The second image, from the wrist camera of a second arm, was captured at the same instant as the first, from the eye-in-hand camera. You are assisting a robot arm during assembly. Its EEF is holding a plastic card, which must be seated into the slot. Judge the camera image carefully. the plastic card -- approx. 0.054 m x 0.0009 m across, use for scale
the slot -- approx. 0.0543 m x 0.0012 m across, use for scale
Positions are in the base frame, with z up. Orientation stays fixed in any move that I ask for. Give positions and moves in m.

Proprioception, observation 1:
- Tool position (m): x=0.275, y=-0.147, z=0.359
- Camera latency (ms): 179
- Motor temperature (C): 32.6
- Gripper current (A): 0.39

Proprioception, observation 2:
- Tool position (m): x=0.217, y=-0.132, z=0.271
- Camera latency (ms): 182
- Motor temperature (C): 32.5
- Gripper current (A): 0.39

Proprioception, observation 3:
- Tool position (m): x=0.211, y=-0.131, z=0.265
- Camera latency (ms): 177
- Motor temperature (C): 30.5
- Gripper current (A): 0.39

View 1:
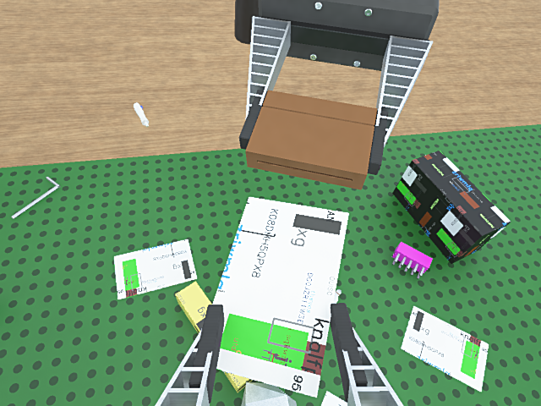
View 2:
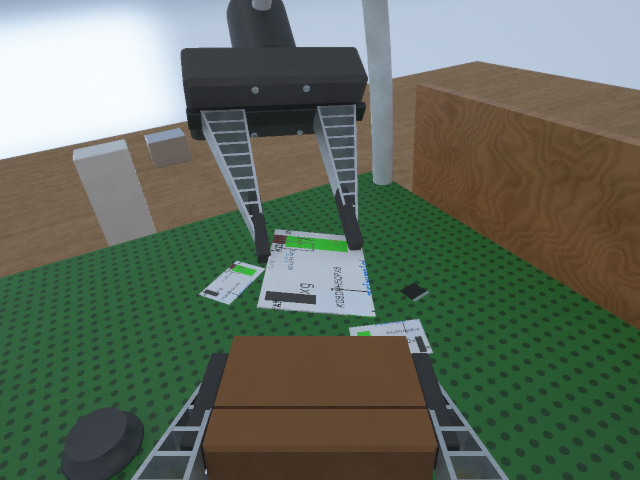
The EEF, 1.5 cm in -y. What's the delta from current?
x=0.000, y=-0.015, z=0.000
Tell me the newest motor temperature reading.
30.5 C
